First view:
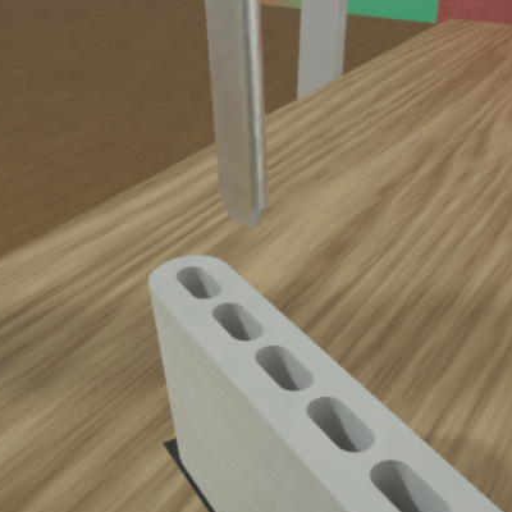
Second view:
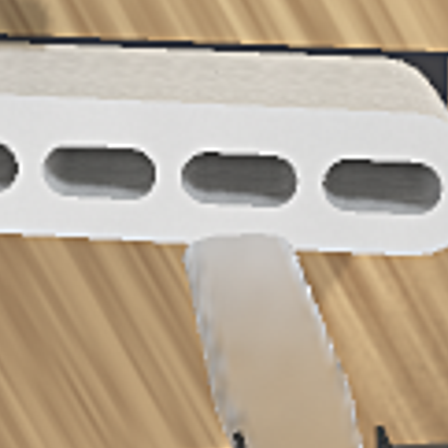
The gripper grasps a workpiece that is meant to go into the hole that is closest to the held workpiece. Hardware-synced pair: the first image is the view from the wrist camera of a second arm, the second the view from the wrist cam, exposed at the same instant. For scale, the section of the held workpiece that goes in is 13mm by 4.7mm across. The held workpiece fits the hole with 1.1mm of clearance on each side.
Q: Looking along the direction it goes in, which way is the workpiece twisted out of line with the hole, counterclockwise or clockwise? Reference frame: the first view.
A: It's twisted 5° counterclockwise out of line.
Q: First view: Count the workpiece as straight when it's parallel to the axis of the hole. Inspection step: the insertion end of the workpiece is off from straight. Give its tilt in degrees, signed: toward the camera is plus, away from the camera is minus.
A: 8°
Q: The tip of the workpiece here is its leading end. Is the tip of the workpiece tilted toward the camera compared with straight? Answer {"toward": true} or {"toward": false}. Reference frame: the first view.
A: {"toward": true}
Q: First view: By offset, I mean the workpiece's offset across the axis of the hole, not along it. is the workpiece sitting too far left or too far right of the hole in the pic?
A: too far right
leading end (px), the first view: (244, 220)
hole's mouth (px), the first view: (237, 321)
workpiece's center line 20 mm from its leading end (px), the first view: (238, 113)
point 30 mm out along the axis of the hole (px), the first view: (223, 186)
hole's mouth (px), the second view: (238, 179)
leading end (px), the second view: (235, 245)
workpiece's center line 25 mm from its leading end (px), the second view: (258, 321)
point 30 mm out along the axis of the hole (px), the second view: (237, 230)
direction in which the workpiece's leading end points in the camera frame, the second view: [0.04, -0.18, 0.98]
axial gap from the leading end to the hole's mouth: 22 mm
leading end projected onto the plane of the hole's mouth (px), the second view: (236, 206)
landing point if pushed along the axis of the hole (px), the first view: (253, 315)
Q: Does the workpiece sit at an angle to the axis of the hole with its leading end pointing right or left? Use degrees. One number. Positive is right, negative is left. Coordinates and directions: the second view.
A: -6
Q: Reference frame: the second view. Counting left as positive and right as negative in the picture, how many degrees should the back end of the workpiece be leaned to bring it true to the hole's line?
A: 6°
